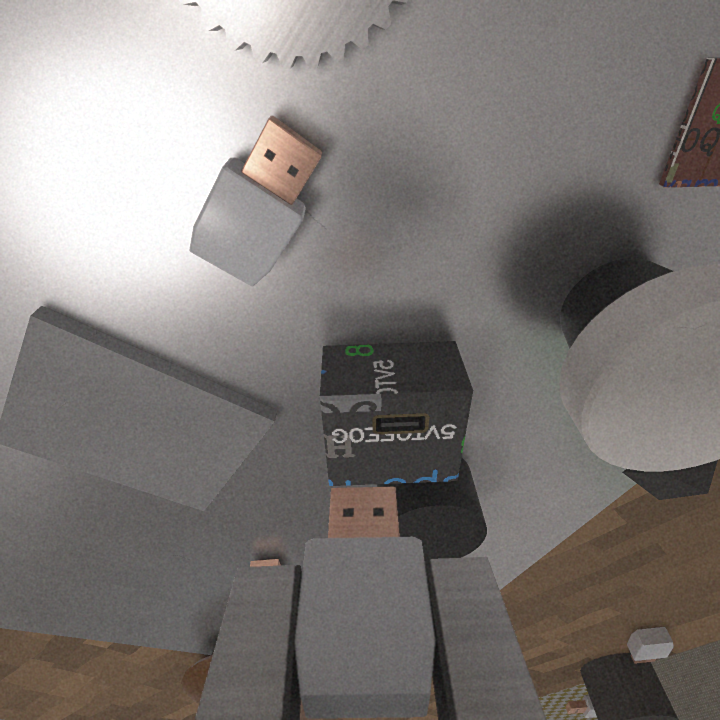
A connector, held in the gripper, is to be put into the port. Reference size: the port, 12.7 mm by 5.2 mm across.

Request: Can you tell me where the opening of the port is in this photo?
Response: [400, 424]
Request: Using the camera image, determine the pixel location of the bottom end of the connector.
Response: [363, 494]
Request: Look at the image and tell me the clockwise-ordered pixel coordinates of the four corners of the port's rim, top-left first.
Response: [375, 417], [425, 415], [424, 430], [376, 432]
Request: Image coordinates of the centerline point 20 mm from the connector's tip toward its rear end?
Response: [364, 601]
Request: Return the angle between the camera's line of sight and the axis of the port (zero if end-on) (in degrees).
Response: 46
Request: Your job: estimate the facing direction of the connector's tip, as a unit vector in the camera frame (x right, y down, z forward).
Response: [0.00, -0.56, 0.83]
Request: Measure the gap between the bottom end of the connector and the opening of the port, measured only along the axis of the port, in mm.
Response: 28.8
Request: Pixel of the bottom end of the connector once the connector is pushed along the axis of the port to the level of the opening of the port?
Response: [358, 393]
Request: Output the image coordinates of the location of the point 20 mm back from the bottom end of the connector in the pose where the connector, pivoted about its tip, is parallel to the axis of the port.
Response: [368, 604]
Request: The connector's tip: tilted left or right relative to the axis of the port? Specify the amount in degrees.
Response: 1° right
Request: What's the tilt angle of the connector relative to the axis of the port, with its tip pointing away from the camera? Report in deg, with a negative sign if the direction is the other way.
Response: 3
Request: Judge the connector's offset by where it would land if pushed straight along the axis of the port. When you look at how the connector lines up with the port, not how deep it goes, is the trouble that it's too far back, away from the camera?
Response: No
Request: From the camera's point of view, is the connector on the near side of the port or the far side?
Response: The near side.
